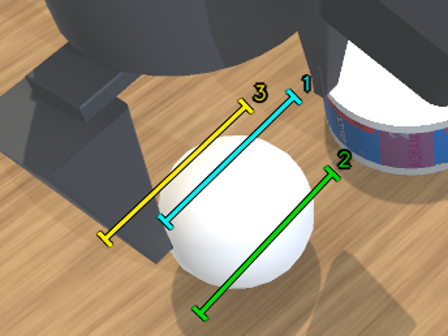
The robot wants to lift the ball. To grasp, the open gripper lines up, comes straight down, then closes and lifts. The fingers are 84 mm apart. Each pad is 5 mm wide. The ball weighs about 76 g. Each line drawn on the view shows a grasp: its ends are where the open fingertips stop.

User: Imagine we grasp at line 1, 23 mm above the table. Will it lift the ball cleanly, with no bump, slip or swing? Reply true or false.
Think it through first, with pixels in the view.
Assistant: Open fingertips: (165, 221) and (293, 96)
Way in: a finger hits the ball at (160, 203).
Answer: false
